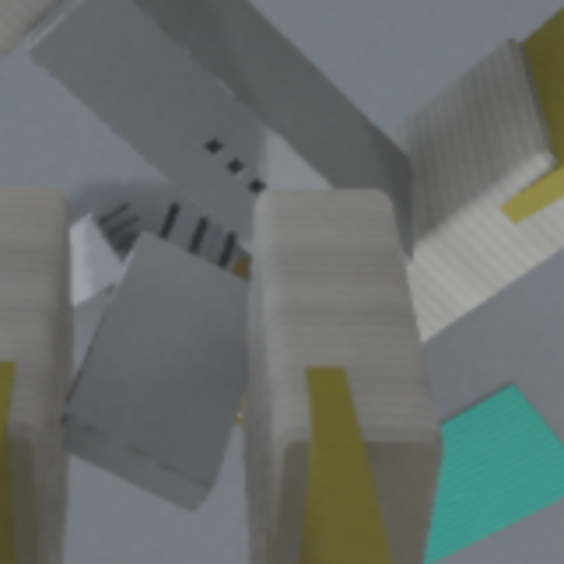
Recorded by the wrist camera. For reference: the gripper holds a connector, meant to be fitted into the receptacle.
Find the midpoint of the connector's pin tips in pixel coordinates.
(217, 228)

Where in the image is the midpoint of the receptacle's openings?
(247, 177)

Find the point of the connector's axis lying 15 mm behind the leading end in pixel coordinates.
(170, 355)

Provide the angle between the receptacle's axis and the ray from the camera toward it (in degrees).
33

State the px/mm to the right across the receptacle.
12.4

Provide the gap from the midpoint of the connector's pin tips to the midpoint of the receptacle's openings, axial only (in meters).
0.006

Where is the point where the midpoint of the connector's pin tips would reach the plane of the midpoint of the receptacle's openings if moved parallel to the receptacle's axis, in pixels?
(223, 190)

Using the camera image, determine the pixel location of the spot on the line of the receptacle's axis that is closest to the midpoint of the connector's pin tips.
(242, 216)

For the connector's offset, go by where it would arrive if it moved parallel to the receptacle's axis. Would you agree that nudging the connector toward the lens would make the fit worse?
No

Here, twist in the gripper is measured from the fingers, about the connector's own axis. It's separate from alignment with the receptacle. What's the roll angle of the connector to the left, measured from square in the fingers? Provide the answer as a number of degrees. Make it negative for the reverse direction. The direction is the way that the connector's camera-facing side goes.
-22

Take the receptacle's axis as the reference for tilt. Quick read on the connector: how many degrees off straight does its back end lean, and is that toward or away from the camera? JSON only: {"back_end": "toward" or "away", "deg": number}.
{"back_end": "away", "deg": 4}

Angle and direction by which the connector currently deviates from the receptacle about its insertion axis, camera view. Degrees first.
21° counterclockwise

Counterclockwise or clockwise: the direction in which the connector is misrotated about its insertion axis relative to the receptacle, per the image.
counterclockwise

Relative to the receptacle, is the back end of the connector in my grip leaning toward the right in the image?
No

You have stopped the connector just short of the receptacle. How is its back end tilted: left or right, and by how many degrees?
Left, 8°

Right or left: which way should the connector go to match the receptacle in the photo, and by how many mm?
Right, 2 mm

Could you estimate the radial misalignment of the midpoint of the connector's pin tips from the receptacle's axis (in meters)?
0.002
